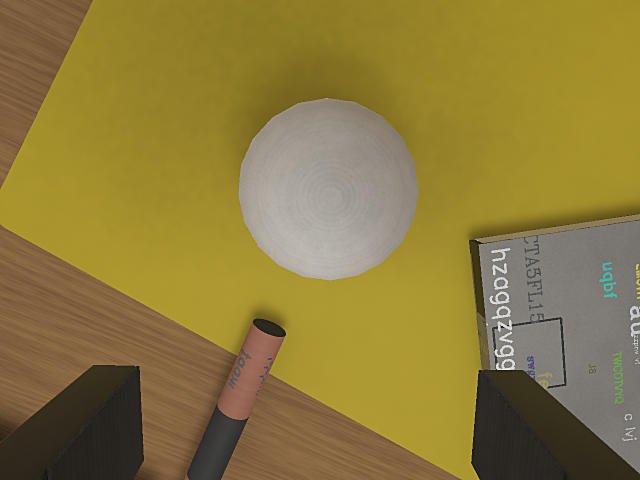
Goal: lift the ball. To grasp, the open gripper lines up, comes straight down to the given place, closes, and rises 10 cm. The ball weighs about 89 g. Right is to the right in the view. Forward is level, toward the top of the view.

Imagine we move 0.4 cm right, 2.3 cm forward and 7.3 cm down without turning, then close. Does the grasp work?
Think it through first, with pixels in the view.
Open fingertips: (221, 249) and (420, 252)
Their height above the table: 3.9 cm
Way in: clear.
The fingers overlap it by 2.5 cm from their tips.
Width at the pads: 5.9 cm
Once gripped, the pads press on it about 30° from head-on.
Weight: about 89 g
Center of mass: (328, 191), 2.1 cm horizontally from the middle of where it's gripped
The pads can hold that.
Answer: Yes.

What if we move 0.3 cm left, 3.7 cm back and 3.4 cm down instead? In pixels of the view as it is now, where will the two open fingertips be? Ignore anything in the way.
(180, 465) and (419, 467)

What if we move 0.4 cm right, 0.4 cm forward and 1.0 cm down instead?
(174, 373) and (477, 377)

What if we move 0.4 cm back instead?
(143, 432) and (473, 435)
